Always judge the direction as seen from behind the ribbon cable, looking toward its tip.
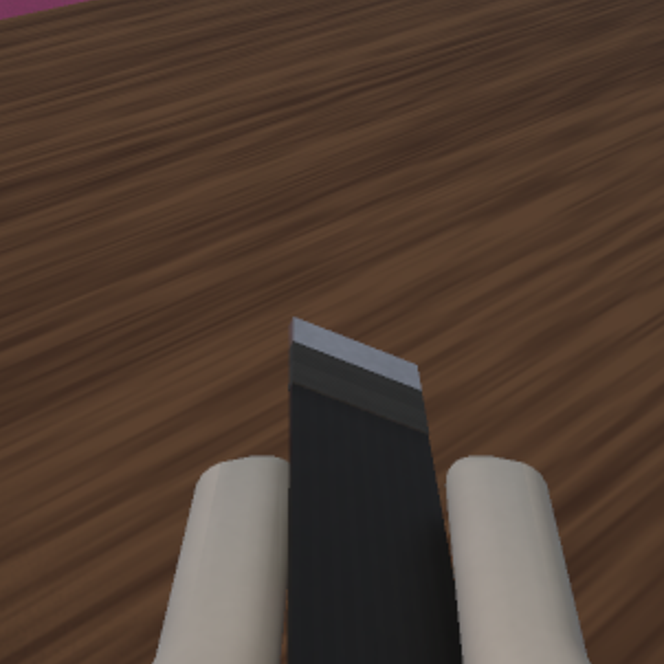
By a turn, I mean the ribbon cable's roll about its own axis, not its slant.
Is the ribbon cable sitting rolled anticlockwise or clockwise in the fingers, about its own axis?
clockwise
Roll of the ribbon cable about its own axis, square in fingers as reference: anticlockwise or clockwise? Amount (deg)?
clockwise, 25°
